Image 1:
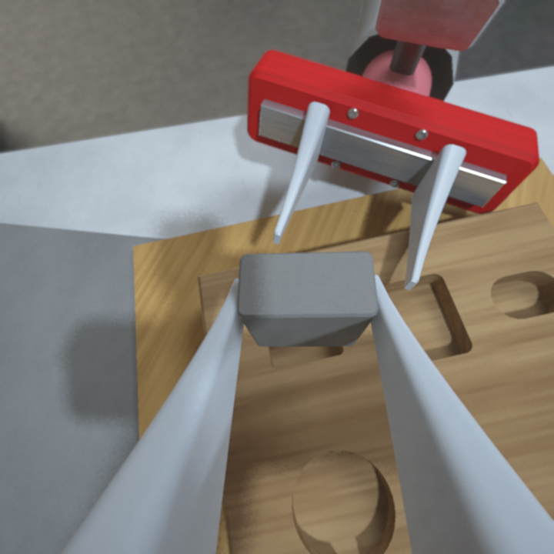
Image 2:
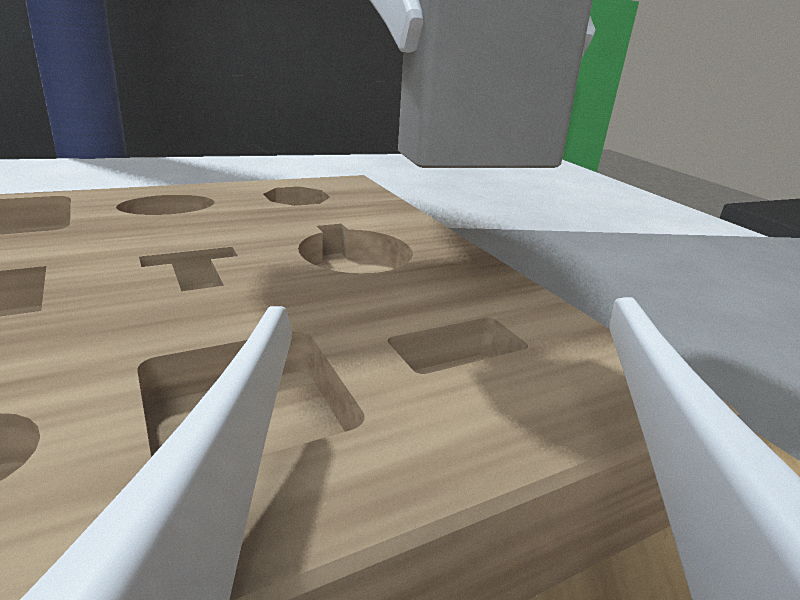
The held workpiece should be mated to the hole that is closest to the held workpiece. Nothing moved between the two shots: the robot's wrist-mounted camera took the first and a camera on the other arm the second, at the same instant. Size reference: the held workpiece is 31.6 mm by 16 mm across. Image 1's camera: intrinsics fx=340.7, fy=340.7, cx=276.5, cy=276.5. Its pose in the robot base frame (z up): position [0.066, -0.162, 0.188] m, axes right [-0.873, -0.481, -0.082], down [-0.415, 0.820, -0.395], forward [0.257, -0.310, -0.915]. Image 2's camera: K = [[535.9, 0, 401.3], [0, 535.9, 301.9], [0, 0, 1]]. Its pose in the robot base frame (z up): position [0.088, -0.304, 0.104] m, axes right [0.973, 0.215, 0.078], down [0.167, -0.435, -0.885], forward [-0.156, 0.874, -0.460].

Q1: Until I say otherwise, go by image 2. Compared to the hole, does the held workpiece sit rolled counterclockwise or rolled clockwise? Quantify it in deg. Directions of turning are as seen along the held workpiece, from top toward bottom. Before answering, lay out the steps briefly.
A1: Across its bottom, its midline runs from (408, 159) to (542, 159)
Matched to the hole, that would run from (415, 163) to (533, 156)
So it's rolled about 12° clockwise
Answer: 12 degrees clockwise
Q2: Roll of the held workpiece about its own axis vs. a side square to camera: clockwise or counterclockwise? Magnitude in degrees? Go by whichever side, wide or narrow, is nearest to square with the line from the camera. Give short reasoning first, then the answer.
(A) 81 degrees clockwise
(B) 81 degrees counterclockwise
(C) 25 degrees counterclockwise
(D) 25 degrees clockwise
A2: Across its bottom, its midline runs from (408, 159) to (542, 159)
Square to the camera, that would run from (406, 153) to (551, 166)
So it's rolled about 25° counterclockwise
Answer: C
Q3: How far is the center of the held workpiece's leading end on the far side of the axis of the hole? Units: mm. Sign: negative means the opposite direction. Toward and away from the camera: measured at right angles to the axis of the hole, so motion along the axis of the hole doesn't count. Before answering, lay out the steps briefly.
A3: Image 2: bottom at (478, 159), hole at (458, 343)
Image 1: bottom at (305, 322), hole at (304, 343)
Let g be the gap along the axis, d the offset away from image 2's camera, and s the offset to the right in image 2
s ≈ -1.6 mm
In image 2 it looks 38.6 mm out along the axis: 0.86 g + 0.51 d = 38.6
In image 1 it looks 6.7 mm out along the axis: 0.21 g - 0.88 d + 0.43 s = 6.7
Solving: g = 43.7 mm, d = 2.0 mm
Answer: 2.0
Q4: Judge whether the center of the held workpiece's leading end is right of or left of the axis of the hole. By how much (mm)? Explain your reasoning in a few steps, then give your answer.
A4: Bottom at (478, 159), hole at (458, 343)
Gap along the axis ≈ 43.8 mm
Pushed straight in, it lands at (452, 337)
Its miss has a component of 6.7 px left
Scale that way ≈ 4.09 px/mm
Offset = 6.7 / 4.09 = 1.6 mm
Answer: 1.6 mm left
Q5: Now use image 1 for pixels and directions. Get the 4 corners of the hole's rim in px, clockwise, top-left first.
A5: (265, 333), (334, 317), (344, 354), (272, 369)
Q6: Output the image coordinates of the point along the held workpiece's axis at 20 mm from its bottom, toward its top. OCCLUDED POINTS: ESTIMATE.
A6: (305, 303)
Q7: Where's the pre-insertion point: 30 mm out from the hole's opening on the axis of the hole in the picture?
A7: (303, 325)
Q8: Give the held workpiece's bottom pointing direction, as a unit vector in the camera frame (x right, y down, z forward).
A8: [0.07, 0.38, 0.92]
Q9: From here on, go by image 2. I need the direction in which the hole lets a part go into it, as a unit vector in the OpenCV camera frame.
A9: [-0.08, 0.88, 0.46]
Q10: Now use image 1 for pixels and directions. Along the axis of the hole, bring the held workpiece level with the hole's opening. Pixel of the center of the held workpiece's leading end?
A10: (305, 349)
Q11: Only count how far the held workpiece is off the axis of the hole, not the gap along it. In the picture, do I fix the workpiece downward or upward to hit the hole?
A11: Fix it upward in the picture.
